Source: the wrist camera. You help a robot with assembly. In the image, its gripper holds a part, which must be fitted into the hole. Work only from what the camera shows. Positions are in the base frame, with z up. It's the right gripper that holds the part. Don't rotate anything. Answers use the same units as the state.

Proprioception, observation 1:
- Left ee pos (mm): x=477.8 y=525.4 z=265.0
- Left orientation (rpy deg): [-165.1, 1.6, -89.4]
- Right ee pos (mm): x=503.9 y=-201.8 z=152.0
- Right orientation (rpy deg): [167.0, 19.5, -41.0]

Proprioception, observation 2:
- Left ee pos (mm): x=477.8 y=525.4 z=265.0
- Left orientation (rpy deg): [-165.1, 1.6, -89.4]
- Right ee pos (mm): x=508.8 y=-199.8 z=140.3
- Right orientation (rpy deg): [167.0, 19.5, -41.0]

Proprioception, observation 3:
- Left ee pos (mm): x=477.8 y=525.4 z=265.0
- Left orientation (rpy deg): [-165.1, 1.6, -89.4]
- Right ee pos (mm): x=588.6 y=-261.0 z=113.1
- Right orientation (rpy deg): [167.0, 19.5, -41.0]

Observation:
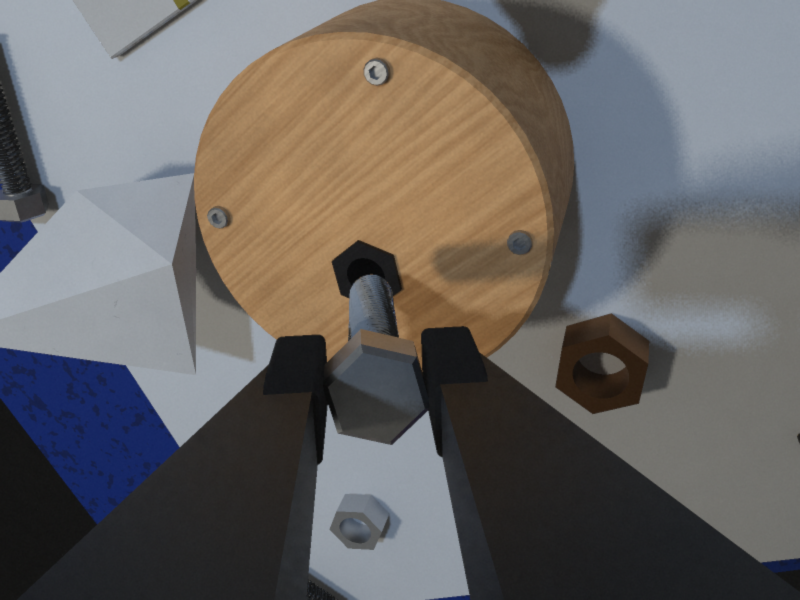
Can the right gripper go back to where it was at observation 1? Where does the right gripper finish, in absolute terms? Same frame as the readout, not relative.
x=503.9 y=-201.8 z=152.0

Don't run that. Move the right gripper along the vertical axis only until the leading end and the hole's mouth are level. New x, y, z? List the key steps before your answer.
Now at x=588.6 y=-261.0 z=113.1
Move by x=0.0 y=0.0 z=-20.6
x: 588.6 + 0.0 = 588.6
y: -261.0 + 0.0 = -261.0
z: 113.1 - 20.6 = 92.5
Answer: x=588.6 y=-261.0 z=92.5

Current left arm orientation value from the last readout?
[-165.1, 1.6, -89.4]

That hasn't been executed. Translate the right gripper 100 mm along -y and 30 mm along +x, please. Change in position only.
x=30.0 y=-100.0 z=0.0
